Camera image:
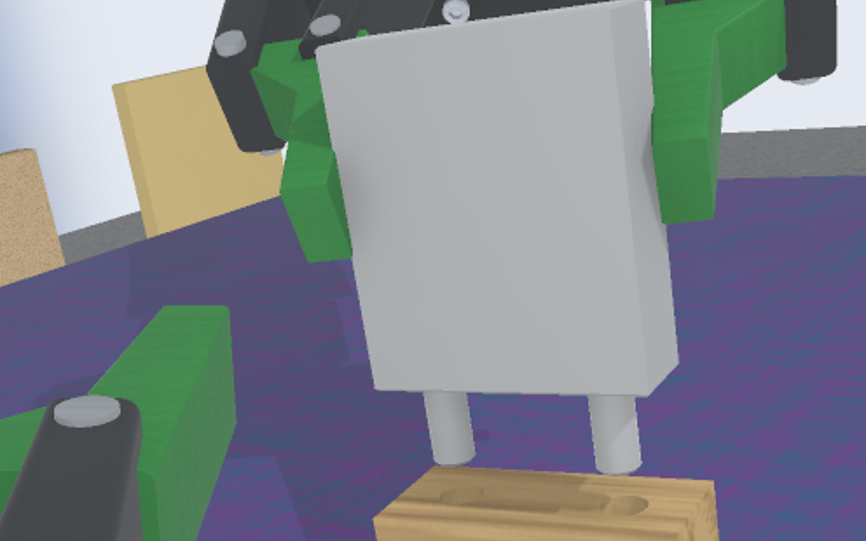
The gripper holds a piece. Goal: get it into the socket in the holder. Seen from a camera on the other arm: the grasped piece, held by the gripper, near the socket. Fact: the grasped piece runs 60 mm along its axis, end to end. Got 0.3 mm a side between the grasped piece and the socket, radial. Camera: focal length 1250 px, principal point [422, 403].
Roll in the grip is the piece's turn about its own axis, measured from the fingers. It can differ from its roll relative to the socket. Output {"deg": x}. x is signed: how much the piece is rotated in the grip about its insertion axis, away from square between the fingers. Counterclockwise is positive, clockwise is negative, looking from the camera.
{"deg": -16}
